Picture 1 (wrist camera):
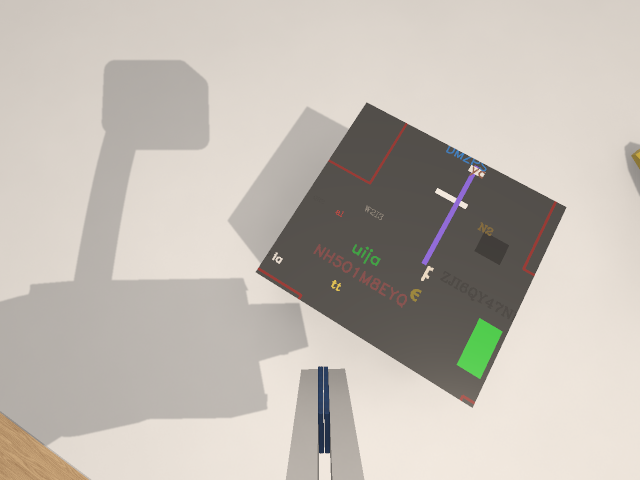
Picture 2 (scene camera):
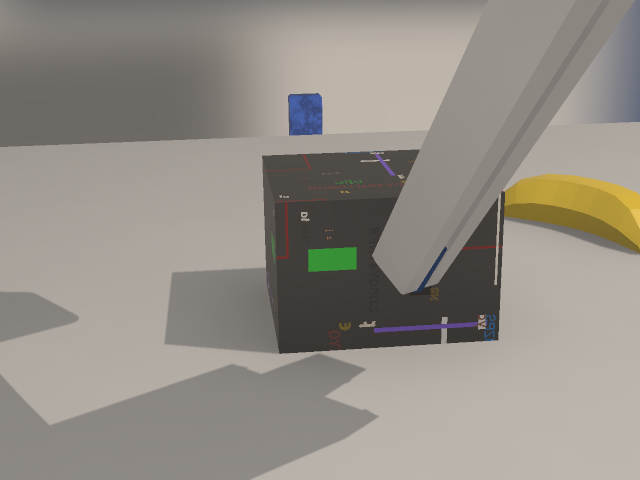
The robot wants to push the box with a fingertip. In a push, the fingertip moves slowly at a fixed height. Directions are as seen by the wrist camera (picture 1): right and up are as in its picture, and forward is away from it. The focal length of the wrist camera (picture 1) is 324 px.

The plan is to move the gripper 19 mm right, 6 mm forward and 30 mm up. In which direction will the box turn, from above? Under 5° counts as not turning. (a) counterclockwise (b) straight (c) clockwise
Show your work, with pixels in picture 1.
The push goes from [323, 384] to [372, 300].
In picture 1, it goes mostly up.
The center of mass is at [395, 253]. Projected to the push's height, it's at [400, 249].
The push's line passes through the center of mass.
Pushing up, through the center of mass, slides it with almost no turn.
Answer: b

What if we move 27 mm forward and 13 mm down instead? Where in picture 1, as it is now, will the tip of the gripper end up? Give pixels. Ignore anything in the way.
[322, 387]
